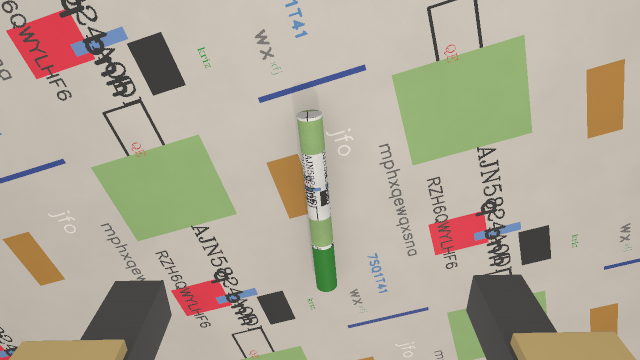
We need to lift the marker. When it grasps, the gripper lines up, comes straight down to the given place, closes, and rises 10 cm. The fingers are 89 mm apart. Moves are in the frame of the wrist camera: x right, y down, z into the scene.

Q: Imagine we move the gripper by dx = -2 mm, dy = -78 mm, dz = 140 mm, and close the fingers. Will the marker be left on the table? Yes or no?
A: No

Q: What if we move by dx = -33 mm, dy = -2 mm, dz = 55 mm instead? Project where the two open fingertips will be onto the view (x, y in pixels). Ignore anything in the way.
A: [135, 257] and [345, 254]

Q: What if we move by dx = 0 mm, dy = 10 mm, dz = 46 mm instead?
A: [208, 290] and [429, 287]

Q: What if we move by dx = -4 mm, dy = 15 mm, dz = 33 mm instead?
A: [190, 311] and [428, 307]

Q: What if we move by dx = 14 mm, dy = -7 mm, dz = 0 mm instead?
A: [215, 273] and [515, 268]

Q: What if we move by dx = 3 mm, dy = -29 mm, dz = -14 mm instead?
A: [160, 199] and [497, 194]

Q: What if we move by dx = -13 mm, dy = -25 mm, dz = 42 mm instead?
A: [172, 203] and [398, 200]
